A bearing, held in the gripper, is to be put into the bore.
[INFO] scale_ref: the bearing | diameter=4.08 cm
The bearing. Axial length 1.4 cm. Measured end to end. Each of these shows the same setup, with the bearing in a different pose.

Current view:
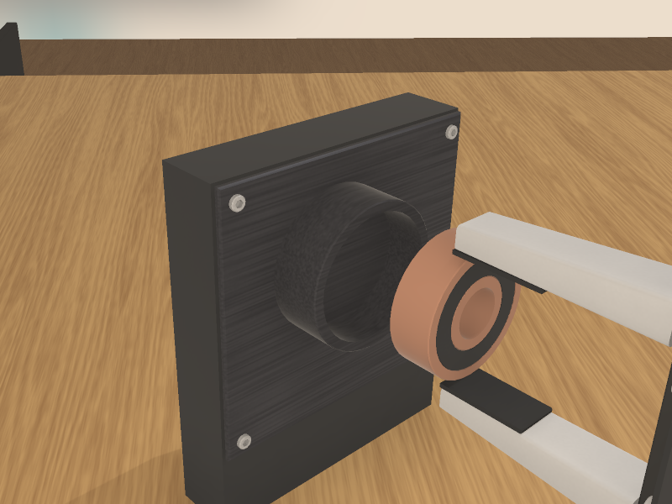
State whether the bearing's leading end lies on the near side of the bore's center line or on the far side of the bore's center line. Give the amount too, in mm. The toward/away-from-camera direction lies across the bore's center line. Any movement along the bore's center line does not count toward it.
5.1 mm to the far side
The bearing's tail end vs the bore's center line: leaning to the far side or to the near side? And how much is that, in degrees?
0 deg
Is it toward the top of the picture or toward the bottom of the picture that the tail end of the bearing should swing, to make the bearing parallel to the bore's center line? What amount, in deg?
0 deg
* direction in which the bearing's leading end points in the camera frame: [-0.69, -0.35, 0.64]

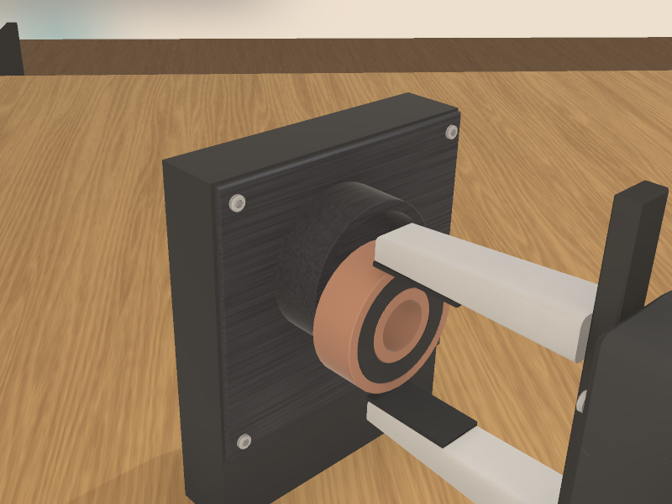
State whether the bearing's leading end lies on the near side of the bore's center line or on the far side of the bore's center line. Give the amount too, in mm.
8.0 mm to the near side
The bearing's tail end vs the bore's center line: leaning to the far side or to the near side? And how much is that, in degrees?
0 deg
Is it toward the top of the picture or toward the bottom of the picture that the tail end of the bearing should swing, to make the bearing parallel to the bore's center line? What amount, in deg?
0 deg
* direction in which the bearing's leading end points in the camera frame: [-0.69, -0.35, 0.64]

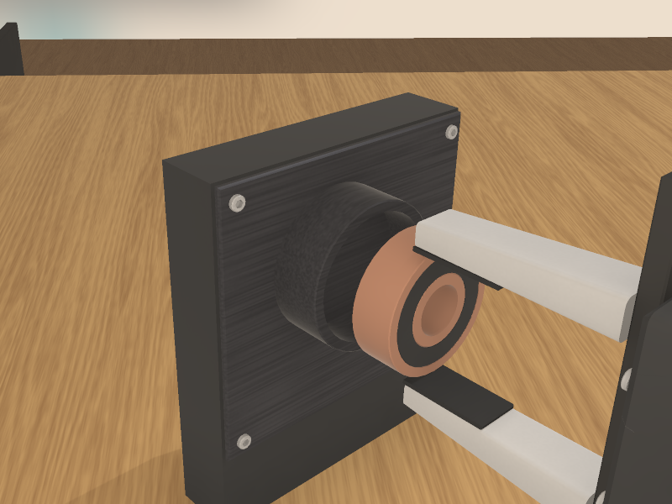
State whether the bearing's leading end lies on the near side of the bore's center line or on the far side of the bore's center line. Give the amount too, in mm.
0.0 mm
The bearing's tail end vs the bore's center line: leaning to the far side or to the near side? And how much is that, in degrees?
0 deg
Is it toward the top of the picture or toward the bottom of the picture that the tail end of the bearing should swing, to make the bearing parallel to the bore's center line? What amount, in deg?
0 deg
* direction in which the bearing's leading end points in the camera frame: [-0.69, -0.35, 0.64]

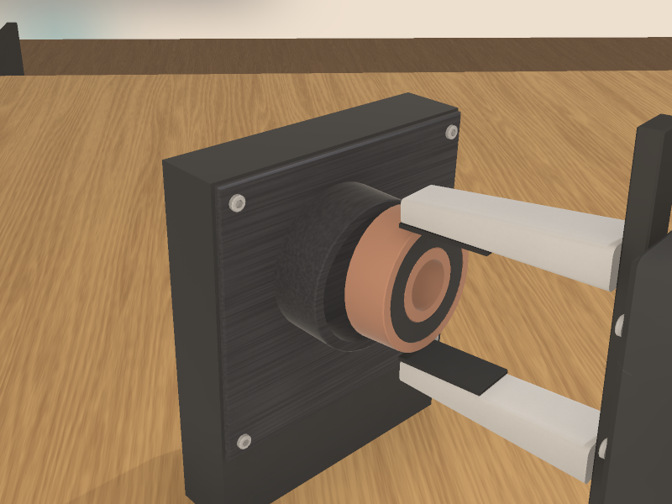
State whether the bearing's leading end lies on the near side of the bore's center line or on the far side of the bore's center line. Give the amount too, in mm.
1.1 mm to the far side
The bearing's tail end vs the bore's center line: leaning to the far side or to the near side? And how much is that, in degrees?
2 deg to the far side
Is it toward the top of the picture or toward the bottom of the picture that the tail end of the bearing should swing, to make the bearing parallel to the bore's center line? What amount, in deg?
5 deg down
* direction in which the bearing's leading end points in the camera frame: [-0.75, -0.27, 0.61]

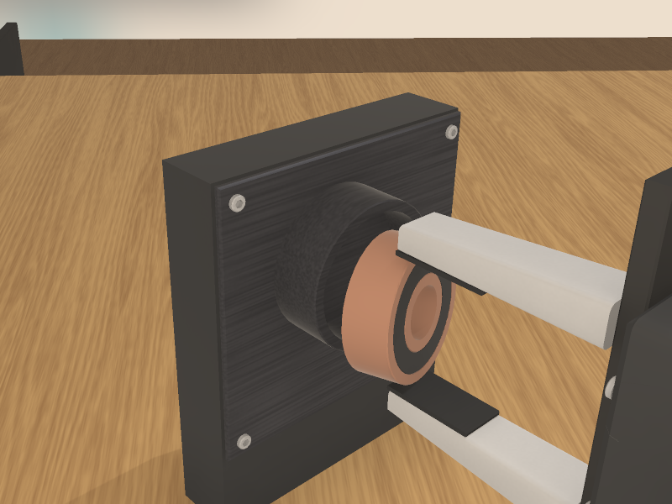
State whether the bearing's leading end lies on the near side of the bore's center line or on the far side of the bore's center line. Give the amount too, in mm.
7.4 mm to the near side
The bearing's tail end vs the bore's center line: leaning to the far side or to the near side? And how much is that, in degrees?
9 deg to the far side
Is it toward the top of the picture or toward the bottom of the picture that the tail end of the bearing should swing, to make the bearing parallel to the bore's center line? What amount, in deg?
12 deg down
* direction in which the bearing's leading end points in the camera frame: [-0.84, -0.20, 0.50]

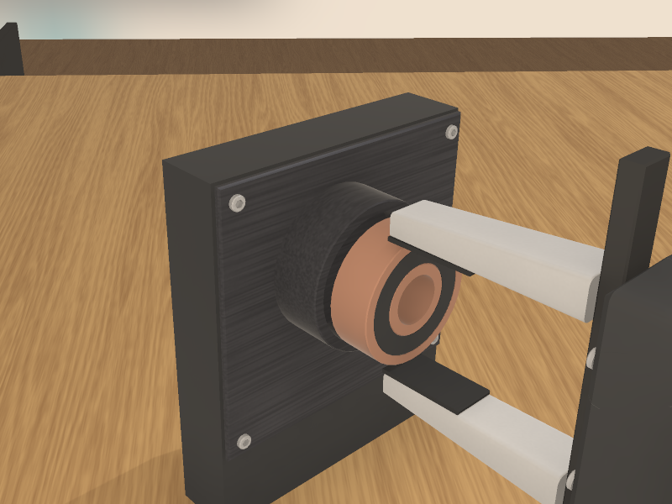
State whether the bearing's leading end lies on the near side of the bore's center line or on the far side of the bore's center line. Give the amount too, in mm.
0.0 mm
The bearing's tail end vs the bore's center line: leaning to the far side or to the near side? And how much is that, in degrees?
0 deg
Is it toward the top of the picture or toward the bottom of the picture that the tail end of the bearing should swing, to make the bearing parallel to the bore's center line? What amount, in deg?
0 deg
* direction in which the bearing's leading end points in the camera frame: [-0.69, -0.35, 0.64]

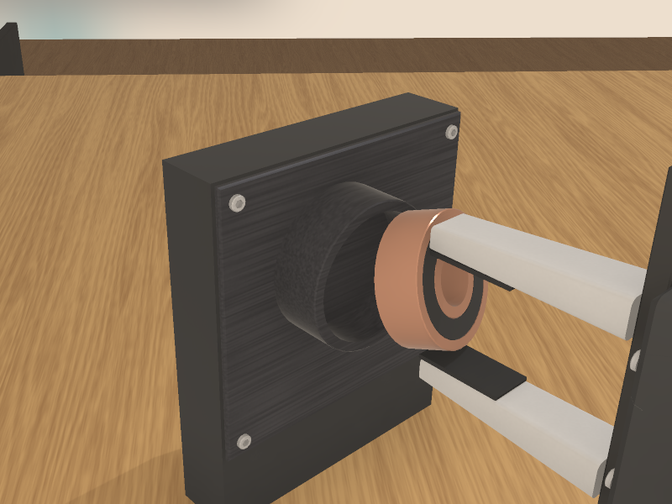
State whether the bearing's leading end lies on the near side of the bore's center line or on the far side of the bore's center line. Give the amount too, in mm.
7.0 mm to the far side
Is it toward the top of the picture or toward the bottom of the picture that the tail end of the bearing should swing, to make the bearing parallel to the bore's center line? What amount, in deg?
22 deg down
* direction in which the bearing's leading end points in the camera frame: [-0.79, 0.02, 0.61]

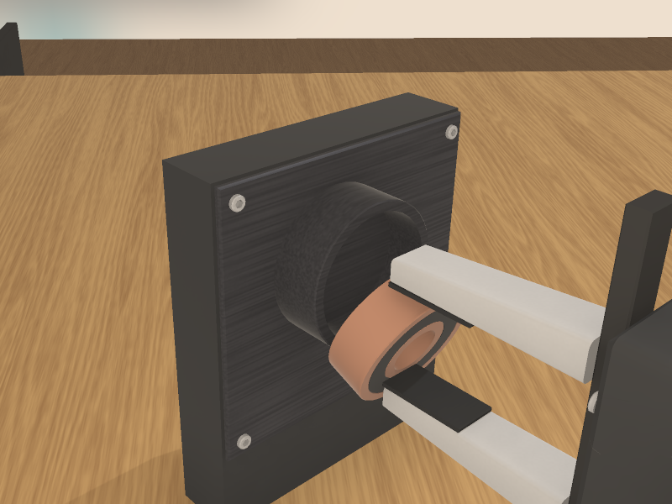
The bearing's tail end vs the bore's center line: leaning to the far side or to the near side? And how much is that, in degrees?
14 deg to the far side
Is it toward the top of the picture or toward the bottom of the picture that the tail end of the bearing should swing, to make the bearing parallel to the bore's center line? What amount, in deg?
17 deg up
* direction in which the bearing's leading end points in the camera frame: [-0.63, -0.65, 0.42]
